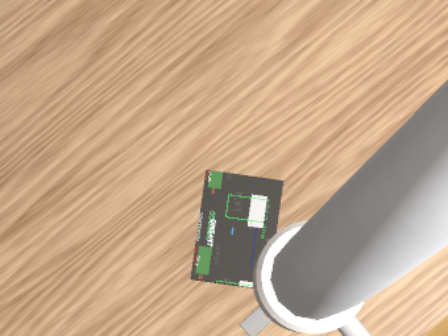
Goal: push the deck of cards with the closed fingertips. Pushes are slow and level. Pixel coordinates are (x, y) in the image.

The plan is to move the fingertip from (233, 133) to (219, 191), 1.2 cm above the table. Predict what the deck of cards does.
It slides, and turns counterclockwise by about 15° (seen from above).
